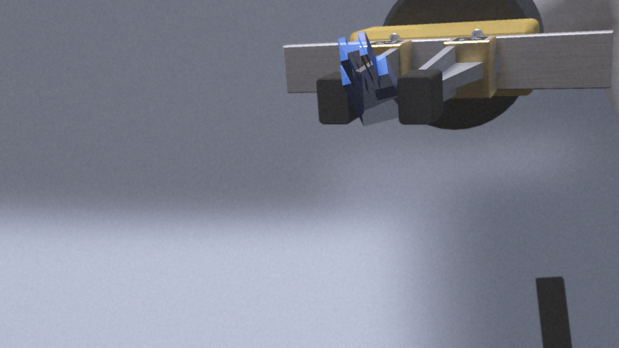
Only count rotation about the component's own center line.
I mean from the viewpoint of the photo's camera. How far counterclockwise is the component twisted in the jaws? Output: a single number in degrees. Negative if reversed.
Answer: +16
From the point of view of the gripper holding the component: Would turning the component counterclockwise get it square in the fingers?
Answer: yes
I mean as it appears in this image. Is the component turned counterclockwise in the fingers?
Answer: yes
